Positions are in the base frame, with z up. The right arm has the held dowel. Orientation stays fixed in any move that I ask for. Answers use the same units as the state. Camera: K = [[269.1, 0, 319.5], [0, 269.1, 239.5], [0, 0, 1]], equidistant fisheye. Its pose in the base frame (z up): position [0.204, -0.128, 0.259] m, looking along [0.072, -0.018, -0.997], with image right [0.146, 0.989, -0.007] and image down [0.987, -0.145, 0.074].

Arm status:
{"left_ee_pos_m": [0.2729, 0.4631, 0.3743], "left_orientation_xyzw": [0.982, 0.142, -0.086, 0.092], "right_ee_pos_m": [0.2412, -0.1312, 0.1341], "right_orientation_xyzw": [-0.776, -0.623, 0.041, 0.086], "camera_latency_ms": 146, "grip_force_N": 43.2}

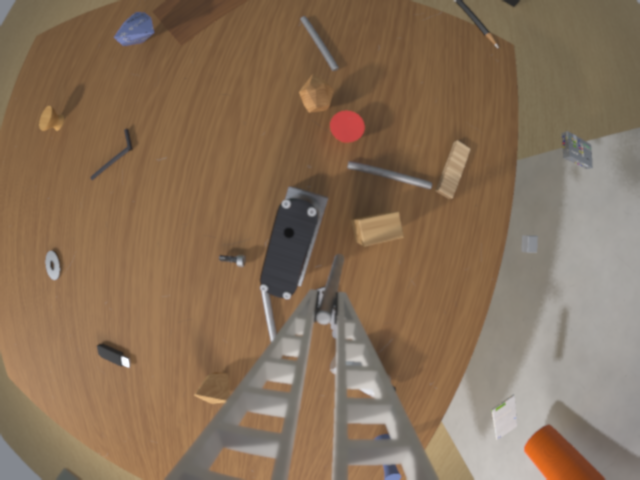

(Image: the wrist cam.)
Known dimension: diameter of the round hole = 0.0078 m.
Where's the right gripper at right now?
[0.2412, -0.1312, 0.1341]

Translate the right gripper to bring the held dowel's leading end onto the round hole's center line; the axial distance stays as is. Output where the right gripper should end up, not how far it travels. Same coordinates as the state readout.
[0.2197, -0.1632, 0.1351]

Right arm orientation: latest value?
[-0.776, -0.623, 0.041, 0.086]
